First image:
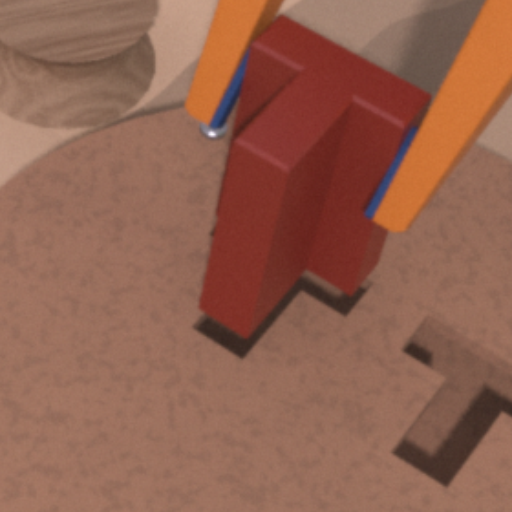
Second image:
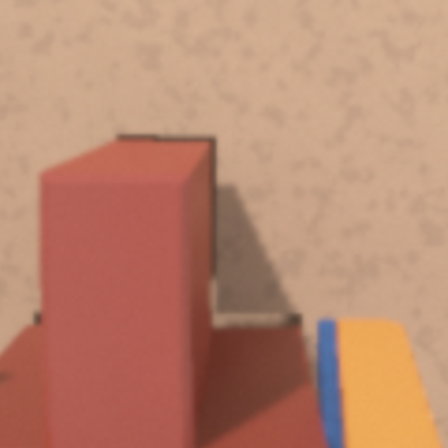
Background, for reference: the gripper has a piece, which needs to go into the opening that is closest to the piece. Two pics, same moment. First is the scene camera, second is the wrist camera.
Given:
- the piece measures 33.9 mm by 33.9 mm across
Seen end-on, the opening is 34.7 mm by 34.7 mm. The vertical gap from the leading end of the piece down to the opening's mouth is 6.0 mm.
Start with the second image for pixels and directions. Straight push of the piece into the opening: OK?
Yes. It's lined up and straight, so slide it straight in.
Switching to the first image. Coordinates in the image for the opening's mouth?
(261, 291)
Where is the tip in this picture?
(266, 274)
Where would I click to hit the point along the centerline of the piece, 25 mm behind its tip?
(285, 199)
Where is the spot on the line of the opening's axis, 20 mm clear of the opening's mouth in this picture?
(276, 233)
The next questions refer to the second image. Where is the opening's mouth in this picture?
(166, 270)
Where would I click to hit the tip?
(163, 278)
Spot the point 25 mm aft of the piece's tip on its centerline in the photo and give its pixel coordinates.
(146, 316)
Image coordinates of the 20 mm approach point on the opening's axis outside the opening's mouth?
(154, 298)
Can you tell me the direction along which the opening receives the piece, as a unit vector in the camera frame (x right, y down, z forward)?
[-0.02, 0.03, 1.00]
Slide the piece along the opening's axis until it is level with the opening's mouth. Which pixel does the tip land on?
(166, 270)
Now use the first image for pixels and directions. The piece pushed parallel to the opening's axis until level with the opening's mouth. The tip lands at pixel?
(261, 291)
